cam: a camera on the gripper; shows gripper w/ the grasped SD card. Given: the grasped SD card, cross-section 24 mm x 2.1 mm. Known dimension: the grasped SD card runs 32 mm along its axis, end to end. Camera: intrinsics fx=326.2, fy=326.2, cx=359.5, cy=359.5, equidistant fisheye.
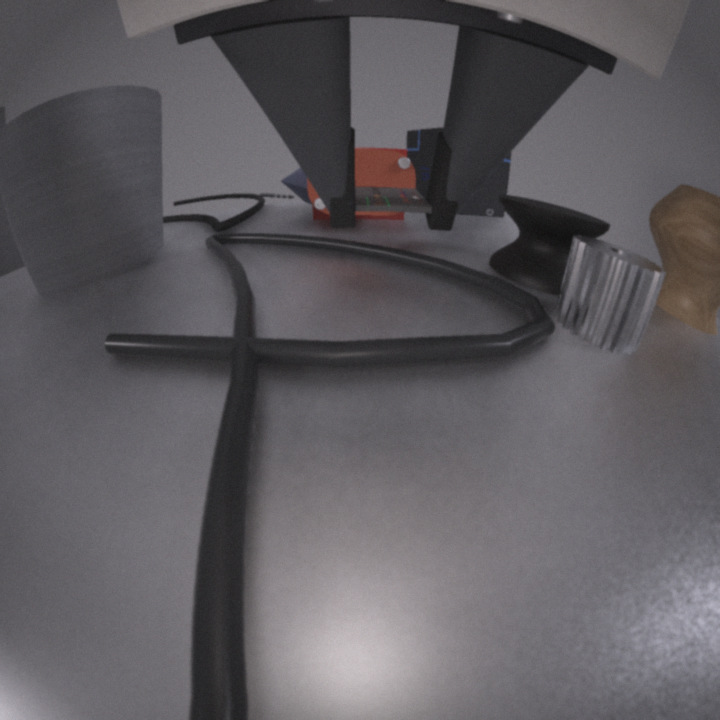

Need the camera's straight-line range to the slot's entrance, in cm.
14.7 cm

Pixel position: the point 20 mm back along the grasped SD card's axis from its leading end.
(390, 200)

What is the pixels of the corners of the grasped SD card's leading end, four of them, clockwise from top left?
(355, 187), (415, 188), (415, 193), (355, 192)

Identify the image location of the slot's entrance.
(368, 189)

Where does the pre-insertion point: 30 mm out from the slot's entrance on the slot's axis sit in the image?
(372, 197)

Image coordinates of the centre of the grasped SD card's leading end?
(385, 189)

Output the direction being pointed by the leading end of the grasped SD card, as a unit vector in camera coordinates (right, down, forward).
[-0.01, -0.65, 0.76]

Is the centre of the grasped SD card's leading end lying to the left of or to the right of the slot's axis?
Right

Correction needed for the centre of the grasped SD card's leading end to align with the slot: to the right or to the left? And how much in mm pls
6.3 mm left

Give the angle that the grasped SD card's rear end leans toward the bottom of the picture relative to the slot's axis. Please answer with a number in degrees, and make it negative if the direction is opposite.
+6

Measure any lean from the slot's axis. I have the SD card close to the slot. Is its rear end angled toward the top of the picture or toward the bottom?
Bottom

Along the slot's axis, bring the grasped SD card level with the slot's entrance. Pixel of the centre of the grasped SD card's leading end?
(382, 187)

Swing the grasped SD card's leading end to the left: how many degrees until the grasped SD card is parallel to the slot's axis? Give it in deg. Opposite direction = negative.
+1

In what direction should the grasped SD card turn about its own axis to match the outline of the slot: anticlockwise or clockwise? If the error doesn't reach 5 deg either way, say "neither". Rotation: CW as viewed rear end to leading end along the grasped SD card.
neither
